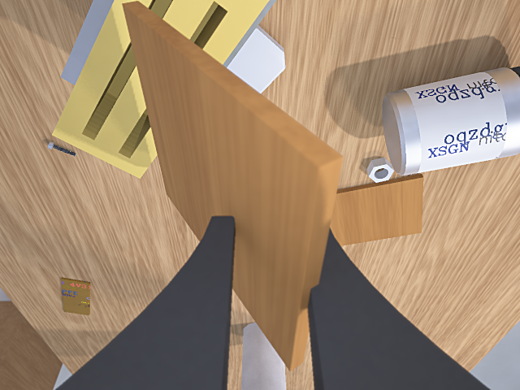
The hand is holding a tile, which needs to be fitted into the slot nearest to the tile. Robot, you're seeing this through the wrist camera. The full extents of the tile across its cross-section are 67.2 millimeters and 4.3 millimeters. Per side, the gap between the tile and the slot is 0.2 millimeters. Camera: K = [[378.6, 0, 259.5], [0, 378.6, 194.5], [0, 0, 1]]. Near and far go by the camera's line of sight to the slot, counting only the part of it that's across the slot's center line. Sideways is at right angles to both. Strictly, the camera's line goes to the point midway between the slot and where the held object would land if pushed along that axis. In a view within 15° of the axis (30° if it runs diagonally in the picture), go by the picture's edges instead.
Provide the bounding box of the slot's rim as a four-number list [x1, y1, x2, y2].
[118, 0, 227, 158]
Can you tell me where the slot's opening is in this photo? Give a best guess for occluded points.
(165, 91)
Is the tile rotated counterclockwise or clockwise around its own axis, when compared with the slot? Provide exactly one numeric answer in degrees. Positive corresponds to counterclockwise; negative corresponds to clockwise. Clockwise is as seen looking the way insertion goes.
+37
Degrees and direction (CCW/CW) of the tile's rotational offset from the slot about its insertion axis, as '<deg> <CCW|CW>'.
37 CCW
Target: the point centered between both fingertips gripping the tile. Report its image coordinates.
(268, 221)
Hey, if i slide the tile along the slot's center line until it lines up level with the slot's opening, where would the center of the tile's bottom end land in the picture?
(161, 97)
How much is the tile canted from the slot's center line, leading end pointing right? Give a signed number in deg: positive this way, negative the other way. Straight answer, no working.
-30
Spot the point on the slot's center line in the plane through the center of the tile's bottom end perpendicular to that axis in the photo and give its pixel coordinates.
(159, 108)
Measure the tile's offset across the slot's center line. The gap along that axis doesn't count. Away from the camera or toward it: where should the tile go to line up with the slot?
Toward it
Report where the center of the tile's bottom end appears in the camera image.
(154, 115)
